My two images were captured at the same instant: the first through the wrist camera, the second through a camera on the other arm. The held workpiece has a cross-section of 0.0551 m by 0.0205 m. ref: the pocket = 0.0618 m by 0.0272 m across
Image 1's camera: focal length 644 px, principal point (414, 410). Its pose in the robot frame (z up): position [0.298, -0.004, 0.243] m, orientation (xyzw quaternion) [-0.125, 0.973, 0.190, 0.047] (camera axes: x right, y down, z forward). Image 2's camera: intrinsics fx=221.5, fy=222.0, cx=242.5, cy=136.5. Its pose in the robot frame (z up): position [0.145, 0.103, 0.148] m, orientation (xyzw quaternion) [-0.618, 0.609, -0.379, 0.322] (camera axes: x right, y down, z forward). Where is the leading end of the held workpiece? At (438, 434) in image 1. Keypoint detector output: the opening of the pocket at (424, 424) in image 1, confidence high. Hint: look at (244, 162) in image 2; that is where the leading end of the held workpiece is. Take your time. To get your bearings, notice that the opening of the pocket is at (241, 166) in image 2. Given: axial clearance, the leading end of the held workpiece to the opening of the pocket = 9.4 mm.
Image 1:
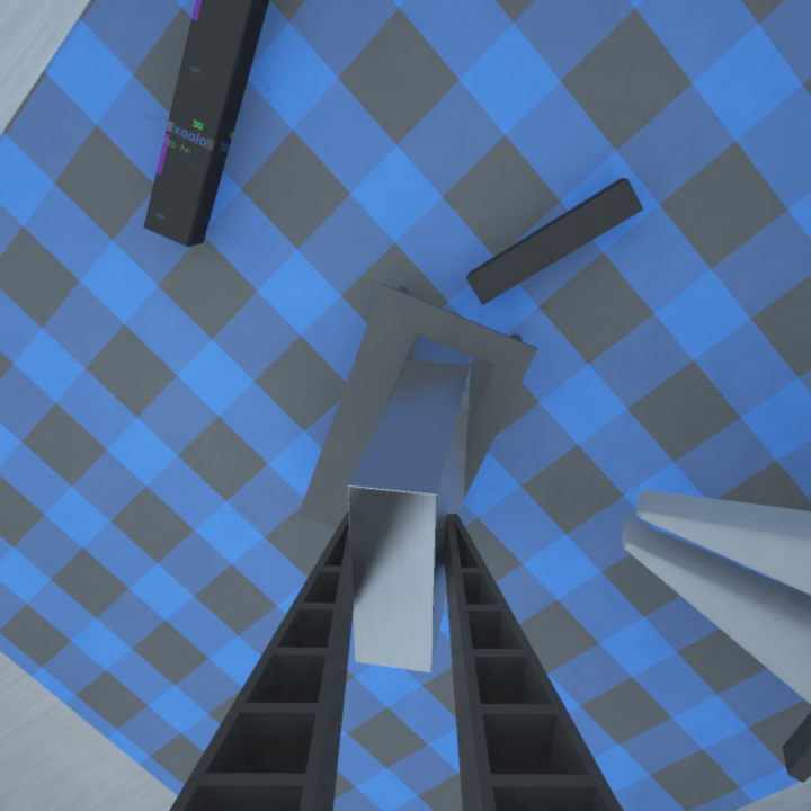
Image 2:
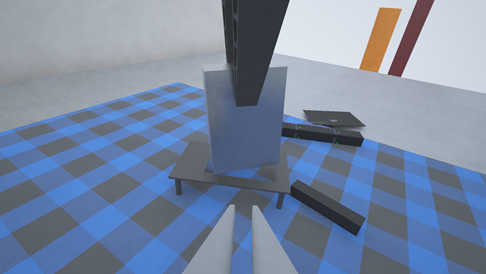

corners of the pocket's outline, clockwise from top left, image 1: (420, 336), (491, 365), (427, 505), (362, 478)
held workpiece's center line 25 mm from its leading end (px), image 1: (427, 470)
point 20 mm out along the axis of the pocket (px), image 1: (416, 446)
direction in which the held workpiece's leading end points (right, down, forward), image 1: [0.17, -0.43, 0.89]
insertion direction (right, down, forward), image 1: [0.14, -0.36, 0.92]
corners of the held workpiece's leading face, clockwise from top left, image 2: (210, 159), (270, 151), (278, 164), (213, 174)
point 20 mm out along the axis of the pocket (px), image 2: (242, 147)
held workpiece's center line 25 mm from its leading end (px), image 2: (244, 136)
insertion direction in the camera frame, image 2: [-0.07, 0.86, 0.51]
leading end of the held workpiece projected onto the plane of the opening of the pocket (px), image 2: (243, 170)
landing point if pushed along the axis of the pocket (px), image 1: (440, 424)

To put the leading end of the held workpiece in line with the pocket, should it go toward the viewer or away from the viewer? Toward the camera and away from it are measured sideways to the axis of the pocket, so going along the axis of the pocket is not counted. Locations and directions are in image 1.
away

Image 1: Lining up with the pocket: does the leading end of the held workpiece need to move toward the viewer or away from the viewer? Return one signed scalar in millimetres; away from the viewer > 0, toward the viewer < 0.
2.0

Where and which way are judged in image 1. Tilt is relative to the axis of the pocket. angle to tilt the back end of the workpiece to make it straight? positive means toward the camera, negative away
+4.8°

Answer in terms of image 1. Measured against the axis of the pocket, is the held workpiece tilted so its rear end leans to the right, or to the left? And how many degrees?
0.7° left

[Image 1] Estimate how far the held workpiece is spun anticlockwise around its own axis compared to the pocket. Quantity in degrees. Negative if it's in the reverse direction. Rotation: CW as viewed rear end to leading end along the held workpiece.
20.0

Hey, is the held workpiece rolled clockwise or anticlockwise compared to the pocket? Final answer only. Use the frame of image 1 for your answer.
anticlockwise

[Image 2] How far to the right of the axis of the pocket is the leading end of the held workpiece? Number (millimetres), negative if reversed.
2.3
